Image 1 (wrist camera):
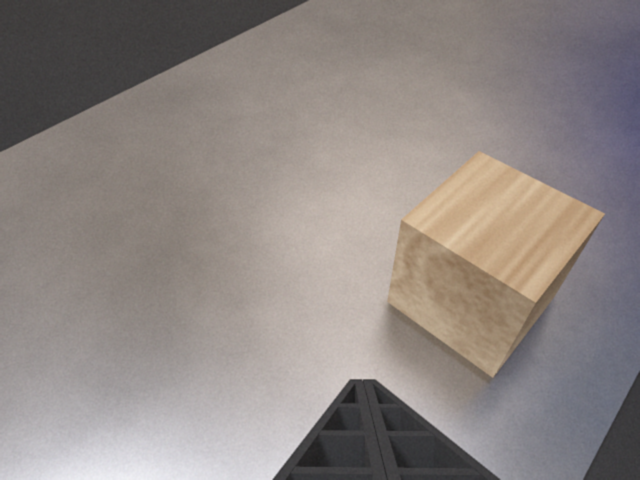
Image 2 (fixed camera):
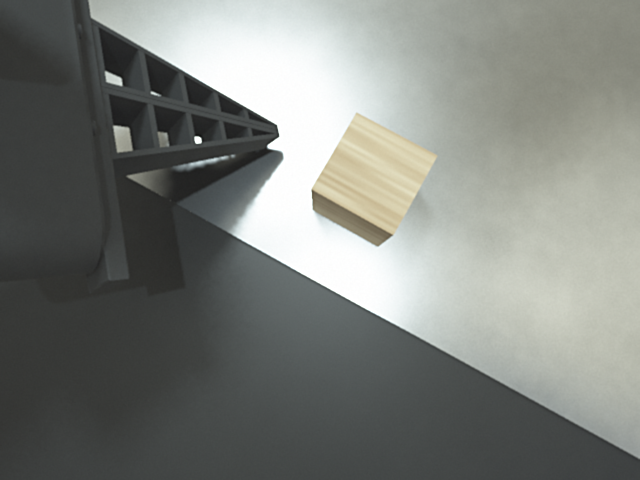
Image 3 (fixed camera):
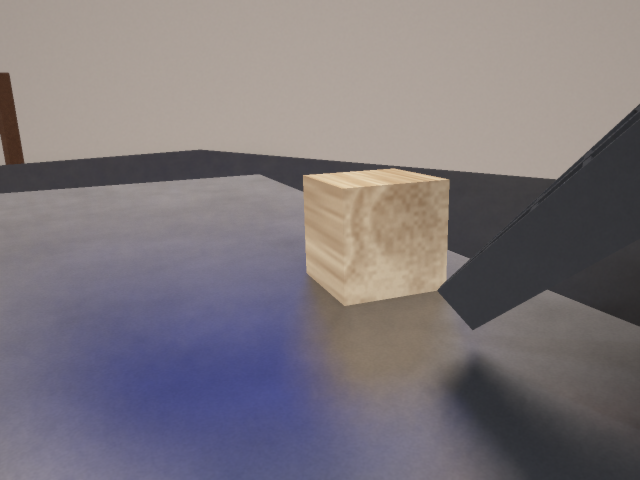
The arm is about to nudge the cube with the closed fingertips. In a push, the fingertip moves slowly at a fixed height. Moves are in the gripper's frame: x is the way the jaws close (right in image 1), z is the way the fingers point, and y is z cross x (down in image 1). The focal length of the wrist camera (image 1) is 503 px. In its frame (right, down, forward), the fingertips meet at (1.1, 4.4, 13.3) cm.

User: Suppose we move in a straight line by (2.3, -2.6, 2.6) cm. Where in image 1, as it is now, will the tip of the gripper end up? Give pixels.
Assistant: (430, 291)

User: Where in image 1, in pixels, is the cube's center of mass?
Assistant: (485, 261)

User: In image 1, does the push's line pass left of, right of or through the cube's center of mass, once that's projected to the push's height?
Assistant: Left of it

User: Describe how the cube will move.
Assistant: It slides, and turns clockwise by about 15° (seen from above).
